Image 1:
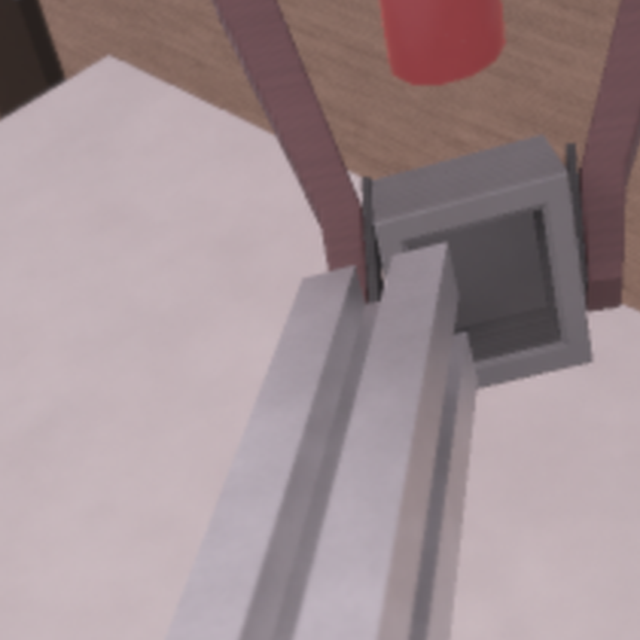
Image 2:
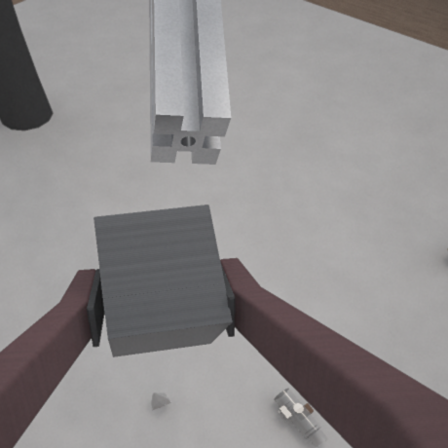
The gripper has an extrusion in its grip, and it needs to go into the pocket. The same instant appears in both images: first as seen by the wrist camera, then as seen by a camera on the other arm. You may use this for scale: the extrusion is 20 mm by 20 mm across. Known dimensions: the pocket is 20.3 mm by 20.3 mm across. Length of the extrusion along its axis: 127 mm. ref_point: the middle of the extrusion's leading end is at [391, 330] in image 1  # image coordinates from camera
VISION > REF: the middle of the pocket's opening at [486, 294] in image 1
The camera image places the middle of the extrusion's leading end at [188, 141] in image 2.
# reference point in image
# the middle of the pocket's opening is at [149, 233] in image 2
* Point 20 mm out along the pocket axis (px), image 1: [498, 334]
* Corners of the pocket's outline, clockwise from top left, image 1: [407, 245], [543, 209], [562, 343], [432, 374]
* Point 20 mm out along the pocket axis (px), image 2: [139, 170]
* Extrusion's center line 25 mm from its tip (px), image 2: [185, 73]
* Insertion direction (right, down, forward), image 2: [0.14, 0.95, -0.27]
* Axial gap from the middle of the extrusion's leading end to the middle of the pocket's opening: 24.3 mm
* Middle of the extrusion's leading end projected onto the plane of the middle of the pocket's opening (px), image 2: [203, 219]
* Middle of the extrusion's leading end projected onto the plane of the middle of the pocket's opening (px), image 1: [386, 282]
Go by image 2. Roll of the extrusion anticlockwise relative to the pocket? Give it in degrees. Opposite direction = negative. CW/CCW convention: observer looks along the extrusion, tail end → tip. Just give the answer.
1.8
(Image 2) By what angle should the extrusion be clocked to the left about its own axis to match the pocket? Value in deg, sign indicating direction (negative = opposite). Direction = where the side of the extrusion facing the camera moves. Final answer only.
1.8
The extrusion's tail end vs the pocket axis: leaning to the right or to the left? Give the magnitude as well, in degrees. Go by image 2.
7.1° right
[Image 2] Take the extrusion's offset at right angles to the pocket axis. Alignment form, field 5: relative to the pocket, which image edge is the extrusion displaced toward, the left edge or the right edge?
Right edge
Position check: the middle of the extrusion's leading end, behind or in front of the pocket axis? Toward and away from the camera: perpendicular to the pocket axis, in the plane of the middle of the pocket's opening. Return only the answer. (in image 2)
In front
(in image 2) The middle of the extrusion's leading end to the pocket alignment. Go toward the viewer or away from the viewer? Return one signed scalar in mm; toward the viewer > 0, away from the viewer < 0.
-3.0
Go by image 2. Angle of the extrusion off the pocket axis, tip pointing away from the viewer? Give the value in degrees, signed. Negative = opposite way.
-5.2
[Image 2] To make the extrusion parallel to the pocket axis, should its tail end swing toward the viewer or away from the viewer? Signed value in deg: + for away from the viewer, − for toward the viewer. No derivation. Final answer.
-5.2
